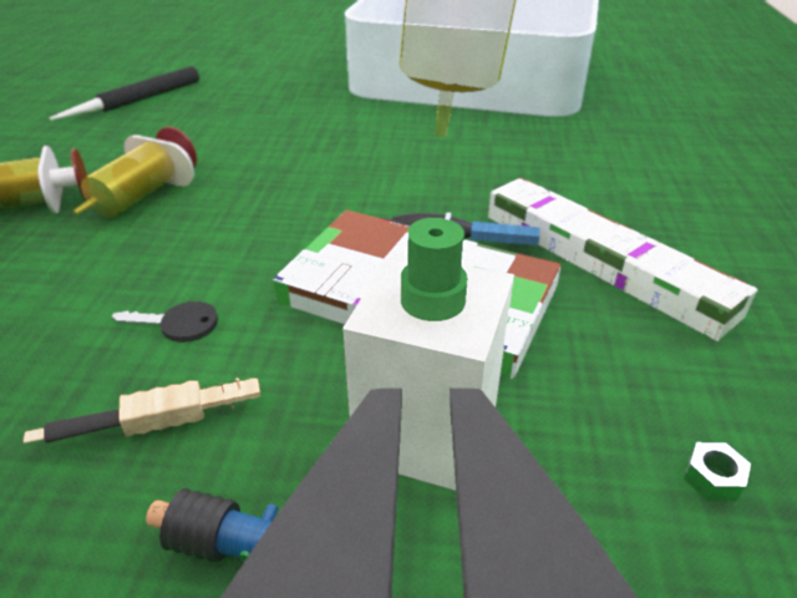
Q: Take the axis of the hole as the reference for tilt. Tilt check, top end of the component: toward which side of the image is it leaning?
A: Right

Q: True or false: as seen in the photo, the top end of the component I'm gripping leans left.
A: False

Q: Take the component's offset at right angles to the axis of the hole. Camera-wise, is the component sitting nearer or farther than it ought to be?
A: farther

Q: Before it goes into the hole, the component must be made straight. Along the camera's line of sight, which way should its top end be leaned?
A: Away from the camera

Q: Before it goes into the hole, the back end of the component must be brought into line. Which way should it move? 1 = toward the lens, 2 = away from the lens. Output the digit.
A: 2

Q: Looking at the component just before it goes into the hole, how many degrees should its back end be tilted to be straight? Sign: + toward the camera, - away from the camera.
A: -6°
